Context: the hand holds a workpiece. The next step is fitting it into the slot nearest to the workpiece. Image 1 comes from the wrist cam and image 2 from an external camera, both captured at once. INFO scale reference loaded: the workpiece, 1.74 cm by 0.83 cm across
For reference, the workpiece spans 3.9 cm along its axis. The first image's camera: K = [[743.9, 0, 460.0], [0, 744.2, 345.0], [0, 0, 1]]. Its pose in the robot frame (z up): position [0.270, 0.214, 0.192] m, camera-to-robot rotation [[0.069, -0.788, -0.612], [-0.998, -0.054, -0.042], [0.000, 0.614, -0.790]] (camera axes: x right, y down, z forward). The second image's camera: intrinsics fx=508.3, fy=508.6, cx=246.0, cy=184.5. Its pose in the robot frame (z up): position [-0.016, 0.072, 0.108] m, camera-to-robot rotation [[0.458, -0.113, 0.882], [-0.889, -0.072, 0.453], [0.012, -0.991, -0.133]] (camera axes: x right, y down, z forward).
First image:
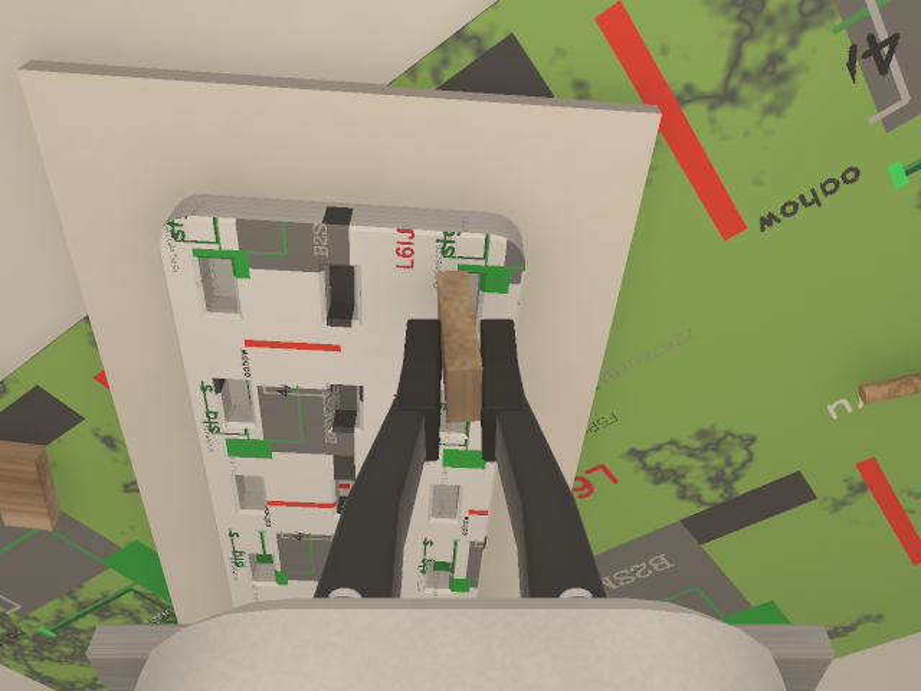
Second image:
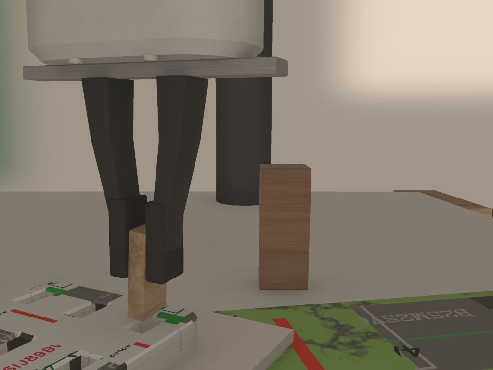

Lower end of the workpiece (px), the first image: [452, 296]
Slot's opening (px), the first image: [462, 302]
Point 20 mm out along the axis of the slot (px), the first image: [462, 346]
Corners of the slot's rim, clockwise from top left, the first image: [448, 274], [481, 276], [475, 329], [444, 327]
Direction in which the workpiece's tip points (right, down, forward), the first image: [-0.08, -0.65, 0.75]
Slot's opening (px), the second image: [147, 322]
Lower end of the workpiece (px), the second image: [147, 311]
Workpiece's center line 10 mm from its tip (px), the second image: [147, 290]
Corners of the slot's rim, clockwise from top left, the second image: [125, 327], [151, 313], [168, 317], [142, 332]
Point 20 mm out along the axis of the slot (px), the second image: [146, 277]
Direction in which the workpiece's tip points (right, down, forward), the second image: [-0.07, 0.97, 0.21]
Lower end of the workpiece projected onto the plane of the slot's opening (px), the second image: [147, 317]
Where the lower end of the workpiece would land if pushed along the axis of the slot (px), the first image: [452, 290]

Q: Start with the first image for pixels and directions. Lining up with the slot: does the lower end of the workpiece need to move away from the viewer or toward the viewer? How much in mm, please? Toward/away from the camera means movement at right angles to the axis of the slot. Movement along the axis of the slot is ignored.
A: Away, 4.0 mm

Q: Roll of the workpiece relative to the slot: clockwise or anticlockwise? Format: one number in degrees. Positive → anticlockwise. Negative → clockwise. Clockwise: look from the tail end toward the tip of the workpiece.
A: 4

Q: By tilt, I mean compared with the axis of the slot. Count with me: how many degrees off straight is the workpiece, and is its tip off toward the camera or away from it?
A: 3 degrees, toward the camera.

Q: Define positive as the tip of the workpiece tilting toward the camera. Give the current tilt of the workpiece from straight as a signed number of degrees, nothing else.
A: 3

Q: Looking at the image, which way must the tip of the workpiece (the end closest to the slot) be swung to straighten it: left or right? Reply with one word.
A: right

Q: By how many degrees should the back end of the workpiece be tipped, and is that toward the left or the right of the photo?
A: 5°, toward the left.

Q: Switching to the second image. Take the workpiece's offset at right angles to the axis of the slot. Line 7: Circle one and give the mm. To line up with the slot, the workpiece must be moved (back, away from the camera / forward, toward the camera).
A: Forward, toward the camera, 5.0 mm
